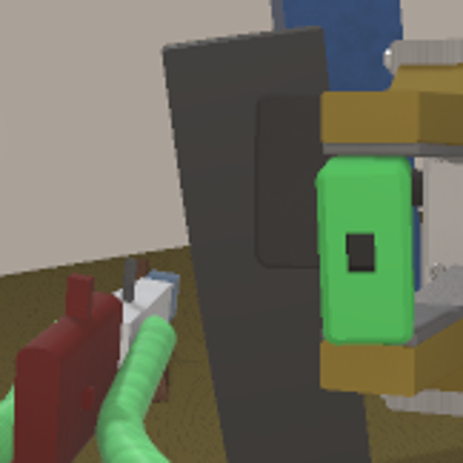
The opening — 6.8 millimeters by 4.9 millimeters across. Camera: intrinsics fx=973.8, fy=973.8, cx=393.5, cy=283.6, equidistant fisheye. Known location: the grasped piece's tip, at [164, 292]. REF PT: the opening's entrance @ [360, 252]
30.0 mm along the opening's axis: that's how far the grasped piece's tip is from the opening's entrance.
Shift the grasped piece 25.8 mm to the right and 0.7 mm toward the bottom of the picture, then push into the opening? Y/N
No. Twist the grasped piece 11° anticlockwise, as seen from its back end. Then make that move, and slide it straight in.

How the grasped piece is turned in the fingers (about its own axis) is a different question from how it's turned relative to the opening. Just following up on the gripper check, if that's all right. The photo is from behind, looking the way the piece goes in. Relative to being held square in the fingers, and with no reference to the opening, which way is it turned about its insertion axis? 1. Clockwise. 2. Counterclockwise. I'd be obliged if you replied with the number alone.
1

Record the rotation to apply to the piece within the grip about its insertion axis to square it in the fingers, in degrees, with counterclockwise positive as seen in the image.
+10°
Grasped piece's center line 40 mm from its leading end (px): [66, 388]
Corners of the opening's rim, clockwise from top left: [345, 233], [374, 232], [375, 272], [347, 272]
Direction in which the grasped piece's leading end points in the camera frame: [0.03, -0.24, 0.97]
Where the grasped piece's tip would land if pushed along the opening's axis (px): [210, 248]
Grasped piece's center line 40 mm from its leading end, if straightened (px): [66, 389]
